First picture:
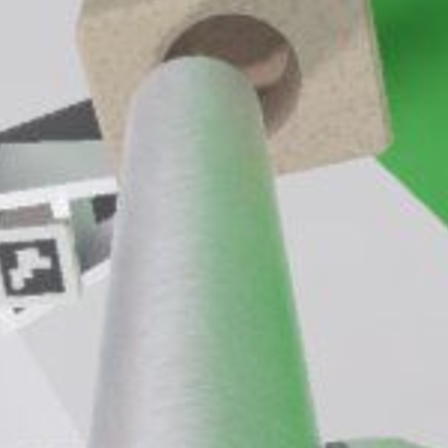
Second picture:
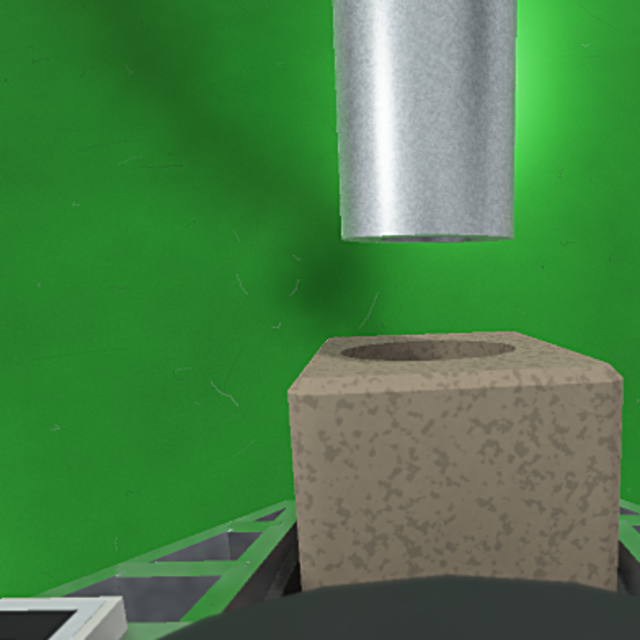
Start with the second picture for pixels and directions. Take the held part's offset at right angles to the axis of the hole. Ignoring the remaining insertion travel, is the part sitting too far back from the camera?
No.
